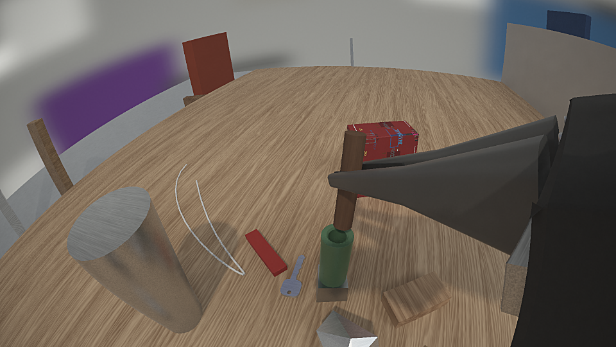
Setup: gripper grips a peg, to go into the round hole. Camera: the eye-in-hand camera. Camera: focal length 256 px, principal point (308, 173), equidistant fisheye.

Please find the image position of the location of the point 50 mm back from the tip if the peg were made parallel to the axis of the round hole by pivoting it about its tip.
(349, 164)
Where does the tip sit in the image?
(342, 225)
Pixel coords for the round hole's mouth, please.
(337, 234)
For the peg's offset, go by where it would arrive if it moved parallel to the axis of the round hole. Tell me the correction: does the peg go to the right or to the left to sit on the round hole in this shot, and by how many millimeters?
To the left, 3 millimeters
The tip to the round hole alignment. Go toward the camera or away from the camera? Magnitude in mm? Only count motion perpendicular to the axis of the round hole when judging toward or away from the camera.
Toward, 1 mm
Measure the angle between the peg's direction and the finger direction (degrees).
68°
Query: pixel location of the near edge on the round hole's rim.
(336, 242)
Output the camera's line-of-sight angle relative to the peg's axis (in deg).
57°
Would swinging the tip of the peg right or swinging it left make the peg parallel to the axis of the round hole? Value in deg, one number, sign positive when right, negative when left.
2
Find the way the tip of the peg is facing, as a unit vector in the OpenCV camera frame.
[-0.07, 0.92, 0.39]
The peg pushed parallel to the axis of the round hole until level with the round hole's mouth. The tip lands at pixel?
(341, 234)
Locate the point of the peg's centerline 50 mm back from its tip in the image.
(352, 157)
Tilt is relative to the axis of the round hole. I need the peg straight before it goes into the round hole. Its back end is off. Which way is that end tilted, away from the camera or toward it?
Away from the camera.
